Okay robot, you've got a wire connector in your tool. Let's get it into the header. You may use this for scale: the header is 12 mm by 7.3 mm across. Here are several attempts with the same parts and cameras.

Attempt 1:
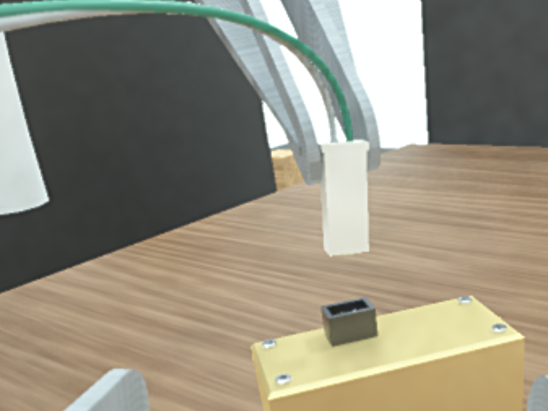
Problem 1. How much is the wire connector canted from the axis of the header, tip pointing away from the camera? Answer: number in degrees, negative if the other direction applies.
-3

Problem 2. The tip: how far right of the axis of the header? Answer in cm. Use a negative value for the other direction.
0.15

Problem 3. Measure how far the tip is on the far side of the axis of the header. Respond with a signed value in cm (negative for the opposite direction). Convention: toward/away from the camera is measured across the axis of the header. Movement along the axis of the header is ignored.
-0.55

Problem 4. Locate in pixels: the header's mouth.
(347, 307)

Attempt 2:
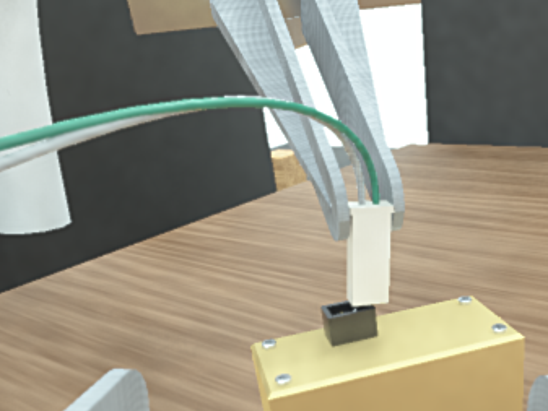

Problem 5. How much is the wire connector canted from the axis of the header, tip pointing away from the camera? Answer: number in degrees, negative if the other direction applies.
-2

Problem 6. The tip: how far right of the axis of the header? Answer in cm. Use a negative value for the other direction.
0.63

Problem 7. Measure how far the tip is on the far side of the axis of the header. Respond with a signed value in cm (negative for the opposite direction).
0.12

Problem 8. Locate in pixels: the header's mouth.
(347, 307)

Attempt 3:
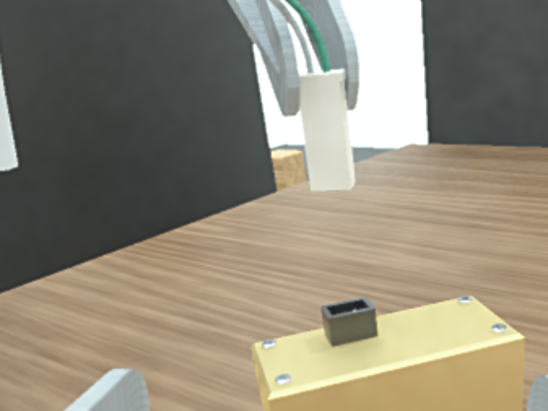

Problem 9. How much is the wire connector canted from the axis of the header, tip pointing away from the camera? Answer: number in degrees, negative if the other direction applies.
2

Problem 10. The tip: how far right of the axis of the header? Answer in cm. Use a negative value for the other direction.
0.01

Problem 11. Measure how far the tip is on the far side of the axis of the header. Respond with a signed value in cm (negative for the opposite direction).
0.02

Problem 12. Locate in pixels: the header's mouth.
(347, 307)

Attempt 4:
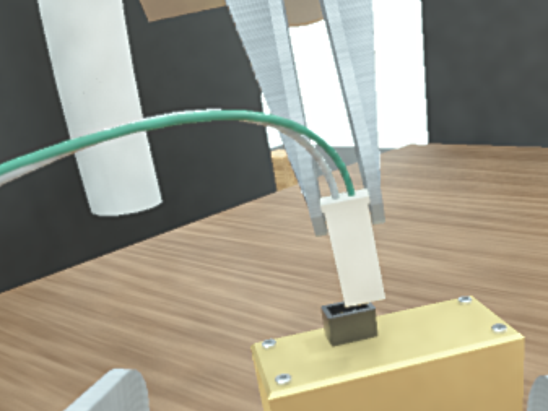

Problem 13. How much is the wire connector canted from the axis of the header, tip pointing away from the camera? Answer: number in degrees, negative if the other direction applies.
1

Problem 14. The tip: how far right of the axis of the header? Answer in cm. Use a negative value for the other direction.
0.54

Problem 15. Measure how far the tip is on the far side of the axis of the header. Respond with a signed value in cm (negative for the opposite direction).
-1.18

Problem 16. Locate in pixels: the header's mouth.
(347, 307)

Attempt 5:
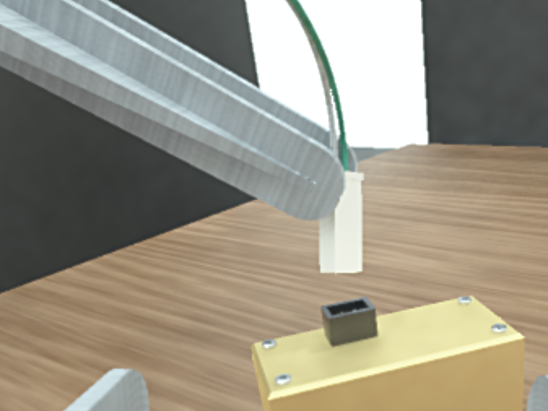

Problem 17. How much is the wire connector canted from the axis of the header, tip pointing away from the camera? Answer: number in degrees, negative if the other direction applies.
-19

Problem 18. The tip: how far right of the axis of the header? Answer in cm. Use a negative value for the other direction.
-0.07

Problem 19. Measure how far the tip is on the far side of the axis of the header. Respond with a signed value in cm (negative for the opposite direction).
0.53

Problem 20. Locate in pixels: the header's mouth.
(347, 307)

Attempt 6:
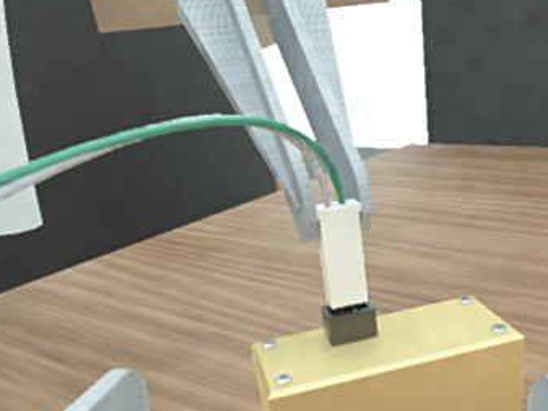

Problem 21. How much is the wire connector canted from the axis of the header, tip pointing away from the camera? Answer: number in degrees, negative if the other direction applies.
0

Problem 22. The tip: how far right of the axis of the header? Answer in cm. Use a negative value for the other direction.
0.00

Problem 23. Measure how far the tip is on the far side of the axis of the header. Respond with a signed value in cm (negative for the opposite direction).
0.00

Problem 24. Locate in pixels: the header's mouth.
(347, 307)

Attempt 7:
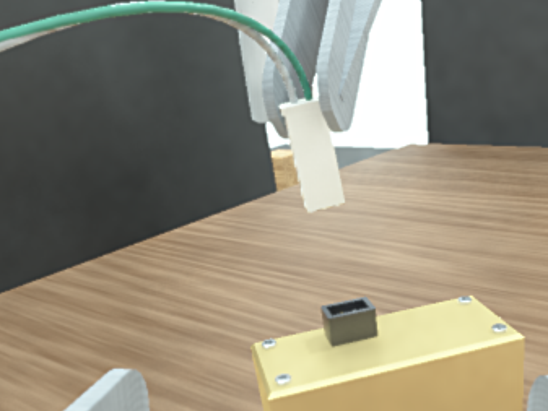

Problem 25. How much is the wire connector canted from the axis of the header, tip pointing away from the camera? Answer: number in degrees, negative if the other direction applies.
3

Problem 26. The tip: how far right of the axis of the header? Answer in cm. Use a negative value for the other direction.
-0.31

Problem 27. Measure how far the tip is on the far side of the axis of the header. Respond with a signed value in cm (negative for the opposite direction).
1.04

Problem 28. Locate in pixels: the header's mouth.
(347, 307)

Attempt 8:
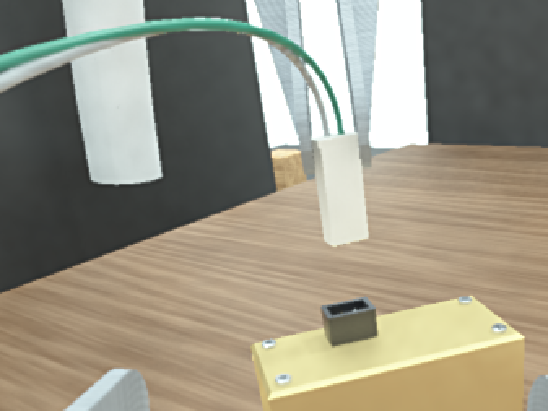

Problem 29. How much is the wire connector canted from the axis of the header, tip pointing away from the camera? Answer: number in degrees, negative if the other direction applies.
0

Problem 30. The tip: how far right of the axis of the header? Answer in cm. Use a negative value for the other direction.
0.20

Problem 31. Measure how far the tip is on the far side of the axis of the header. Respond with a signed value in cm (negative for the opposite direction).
0.23

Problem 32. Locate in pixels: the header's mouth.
(347, 307)
